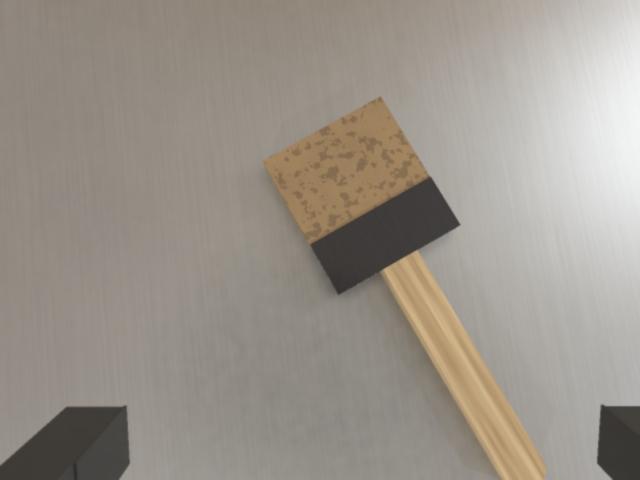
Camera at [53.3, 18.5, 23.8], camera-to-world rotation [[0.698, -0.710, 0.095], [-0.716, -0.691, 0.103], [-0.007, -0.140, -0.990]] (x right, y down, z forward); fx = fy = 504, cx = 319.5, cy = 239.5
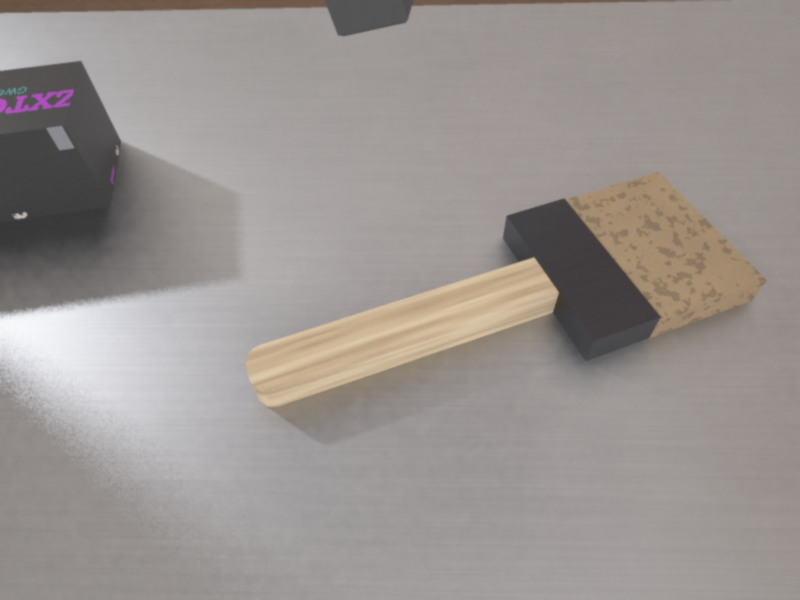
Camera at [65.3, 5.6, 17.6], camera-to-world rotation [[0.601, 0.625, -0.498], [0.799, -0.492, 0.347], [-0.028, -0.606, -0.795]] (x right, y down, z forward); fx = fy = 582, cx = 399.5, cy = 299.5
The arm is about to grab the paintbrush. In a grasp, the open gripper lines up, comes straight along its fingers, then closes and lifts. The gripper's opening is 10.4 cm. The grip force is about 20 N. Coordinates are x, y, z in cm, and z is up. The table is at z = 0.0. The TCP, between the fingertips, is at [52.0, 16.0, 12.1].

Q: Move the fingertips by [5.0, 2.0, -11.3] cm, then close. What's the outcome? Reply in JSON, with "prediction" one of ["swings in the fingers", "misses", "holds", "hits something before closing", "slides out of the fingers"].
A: {"prediction": "holds"}

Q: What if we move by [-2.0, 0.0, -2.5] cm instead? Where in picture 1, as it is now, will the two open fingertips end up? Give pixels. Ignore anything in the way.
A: [108, 468] and [499, 468]

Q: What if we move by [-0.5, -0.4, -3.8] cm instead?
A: [173, 426] and [527, 426]

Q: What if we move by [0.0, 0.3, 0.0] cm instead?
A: [120, 425] and [588, 424]

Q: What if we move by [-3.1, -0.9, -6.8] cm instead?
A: [154, 472] and [453, 472]

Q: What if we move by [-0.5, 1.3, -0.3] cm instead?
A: [79, 405] and [531, 404]
